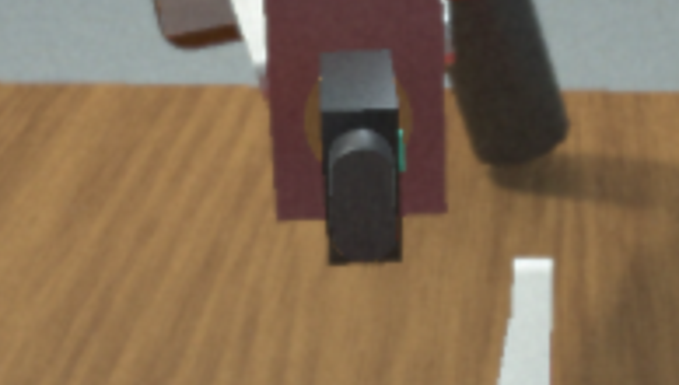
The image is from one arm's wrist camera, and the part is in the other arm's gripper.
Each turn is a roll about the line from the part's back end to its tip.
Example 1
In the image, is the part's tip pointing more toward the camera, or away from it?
Toward
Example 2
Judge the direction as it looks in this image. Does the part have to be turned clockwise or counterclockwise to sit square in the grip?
Counterclockwise
